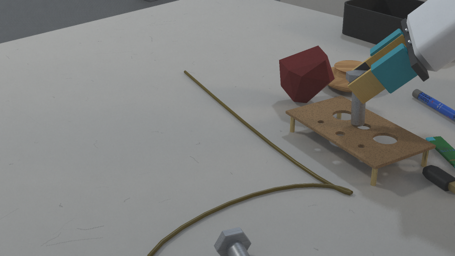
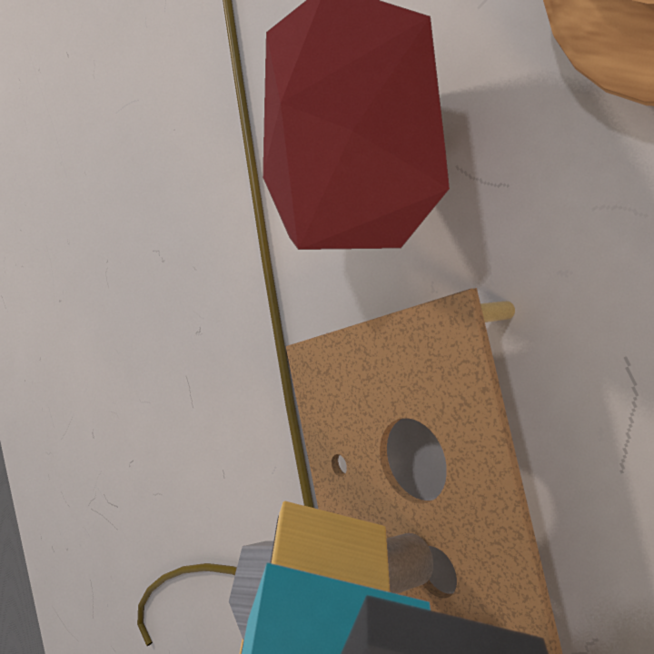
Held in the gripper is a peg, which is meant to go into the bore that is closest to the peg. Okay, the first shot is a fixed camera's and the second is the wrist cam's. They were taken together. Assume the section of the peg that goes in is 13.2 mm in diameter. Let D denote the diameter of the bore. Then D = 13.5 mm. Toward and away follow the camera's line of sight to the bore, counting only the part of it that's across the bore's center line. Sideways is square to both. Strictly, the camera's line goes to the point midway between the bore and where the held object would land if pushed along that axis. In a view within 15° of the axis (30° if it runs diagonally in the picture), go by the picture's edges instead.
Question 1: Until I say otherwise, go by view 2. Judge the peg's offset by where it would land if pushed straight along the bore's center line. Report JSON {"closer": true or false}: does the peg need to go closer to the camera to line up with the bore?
{"closer": true}
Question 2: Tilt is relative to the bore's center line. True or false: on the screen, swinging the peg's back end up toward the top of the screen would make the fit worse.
True
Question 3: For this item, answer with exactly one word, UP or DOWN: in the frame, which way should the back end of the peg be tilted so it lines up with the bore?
DOWN
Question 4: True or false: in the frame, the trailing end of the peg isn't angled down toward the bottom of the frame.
True
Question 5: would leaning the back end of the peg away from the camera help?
yes
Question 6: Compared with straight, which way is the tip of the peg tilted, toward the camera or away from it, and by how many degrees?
Away from the camera, 7°
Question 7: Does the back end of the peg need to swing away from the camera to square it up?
Yes
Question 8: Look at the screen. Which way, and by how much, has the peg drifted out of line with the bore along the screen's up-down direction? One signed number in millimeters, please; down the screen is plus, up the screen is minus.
-5.2 mm
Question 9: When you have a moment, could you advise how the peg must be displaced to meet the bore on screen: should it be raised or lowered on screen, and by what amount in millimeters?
Lowered, 5.2 mm
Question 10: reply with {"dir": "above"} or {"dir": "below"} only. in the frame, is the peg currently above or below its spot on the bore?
{"dir": "above"}
